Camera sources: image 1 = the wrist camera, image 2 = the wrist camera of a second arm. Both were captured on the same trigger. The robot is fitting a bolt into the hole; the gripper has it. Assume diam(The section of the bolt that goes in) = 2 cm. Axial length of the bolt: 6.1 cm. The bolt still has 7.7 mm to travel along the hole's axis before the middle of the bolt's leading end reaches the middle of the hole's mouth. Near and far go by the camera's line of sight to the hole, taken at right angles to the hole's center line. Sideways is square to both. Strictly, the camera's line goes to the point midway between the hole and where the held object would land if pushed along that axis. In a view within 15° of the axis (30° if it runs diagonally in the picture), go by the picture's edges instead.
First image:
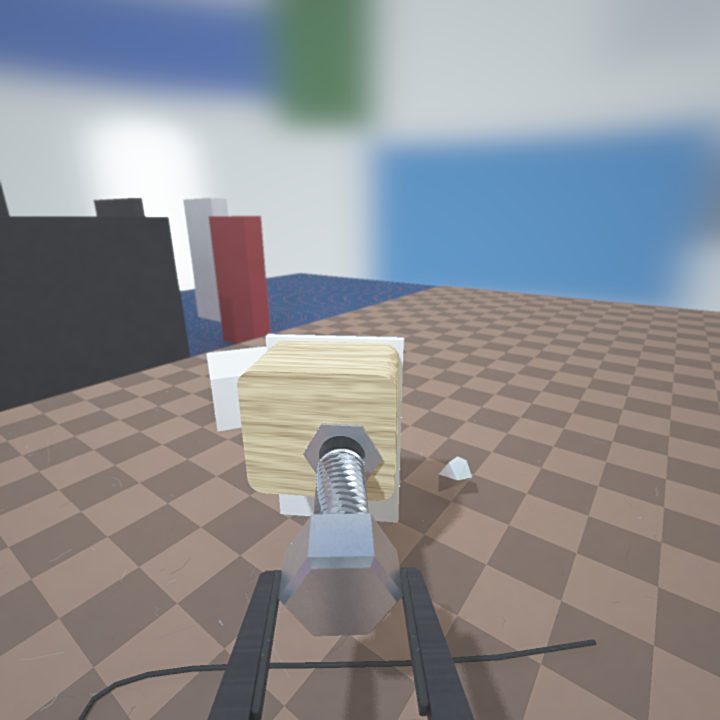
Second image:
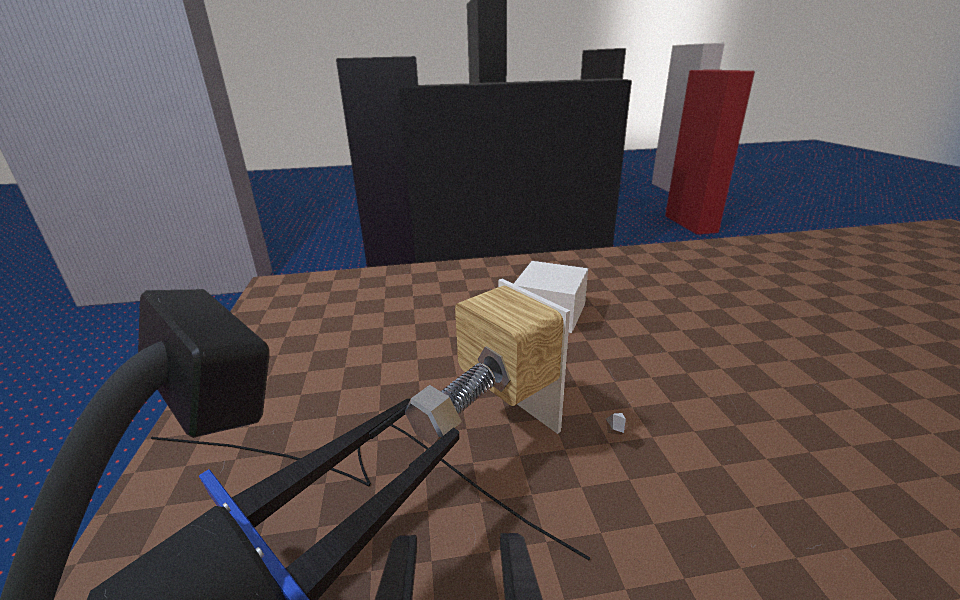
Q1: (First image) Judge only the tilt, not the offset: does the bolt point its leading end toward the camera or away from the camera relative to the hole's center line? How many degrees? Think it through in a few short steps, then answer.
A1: Leading end at (341, 467)
50 mm back along its center line: (341, 570)
If it were straight, that would be at (315, 561)
The difference has a component of 3.1 px away from the camera
At about 2.53 px/mm, that's 3.1 / 2.53 = 1.2 mm
Its back end leans asin(1.2 / 50) = 1° that way, so its leading end points toward the camera
Final answer: Toward, 1 degree

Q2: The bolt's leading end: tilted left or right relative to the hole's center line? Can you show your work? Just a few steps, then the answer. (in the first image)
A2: Leading end at (341, 467)
50 mm back along its center line: (341, 570)
If it were straight, that would be at (315, 561)
The difference has a component of 27.2 px right
At about 3.3 px/mm, that's 27.2 / 3.3 = 8.2 mm
Its back end leans asin(8.2 / 50) = 9° that way, so its leading end points left
Final answer: Left
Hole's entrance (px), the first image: (342, 456)
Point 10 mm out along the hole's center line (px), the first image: (338, 470)
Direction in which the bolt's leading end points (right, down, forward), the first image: [-0.04, -0.39, 0.92]
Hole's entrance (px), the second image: (492, 369)
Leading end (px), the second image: (485, 374)
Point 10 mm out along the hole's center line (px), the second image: (482, 375)
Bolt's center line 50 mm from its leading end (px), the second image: (433, 415)
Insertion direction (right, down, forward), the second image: [0.77, -0.31, 0.55]
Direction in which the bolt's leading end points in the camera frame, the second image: [0.66, -0.42, 0.62]
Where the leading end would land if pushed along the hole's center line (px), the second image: (493, 370)
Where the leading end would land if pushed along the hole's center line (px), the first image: (343, 457)

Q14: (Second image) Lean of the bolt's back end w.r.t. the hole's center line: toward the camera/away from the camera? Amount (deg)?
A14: Toward, 4 degrees

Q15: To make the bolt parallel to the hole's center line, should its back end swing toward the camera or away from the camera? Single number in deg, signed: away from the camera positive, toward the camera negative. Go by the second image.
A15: 4
